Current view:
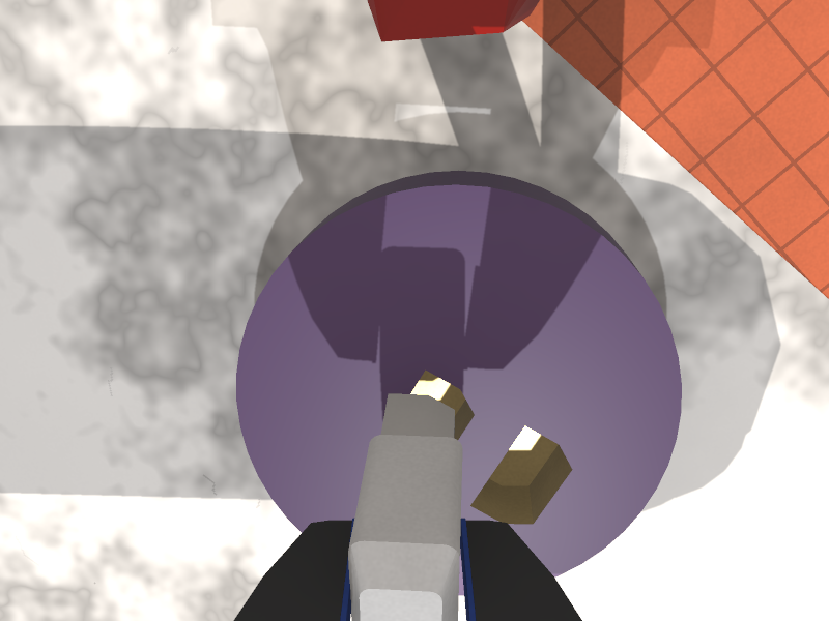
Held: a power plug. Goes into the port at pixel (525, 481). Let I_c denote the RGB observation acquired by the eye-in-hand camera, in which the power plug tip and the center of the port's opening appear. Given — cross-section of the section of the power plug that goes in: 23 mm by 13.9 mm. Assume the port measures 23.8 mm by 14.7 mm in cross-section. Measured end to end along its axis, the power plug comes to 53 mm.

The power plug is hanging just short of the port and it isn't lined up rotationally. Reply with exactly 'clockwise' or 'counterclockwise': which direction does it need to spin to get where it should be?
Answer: clockwise
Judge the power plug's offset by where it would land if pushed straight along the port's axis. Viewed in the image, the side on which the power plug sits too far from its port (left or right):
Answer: Left
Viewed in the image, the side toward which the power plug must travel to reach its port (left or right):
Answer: Right
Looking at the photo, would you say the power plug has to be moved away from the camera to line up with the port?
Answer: Yes
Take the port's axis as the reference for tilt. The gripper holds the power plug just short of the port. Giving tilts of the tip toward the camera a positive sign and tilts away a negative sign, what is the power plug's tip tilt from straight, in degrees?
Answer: +10°
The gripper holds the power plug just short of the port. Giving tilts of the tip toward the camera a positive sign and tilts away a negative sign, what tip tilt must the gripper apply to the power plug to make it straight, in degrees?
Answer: -10°
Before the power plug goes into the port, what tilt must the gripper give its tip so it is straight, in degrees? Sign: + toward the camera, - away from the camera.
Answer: -10°
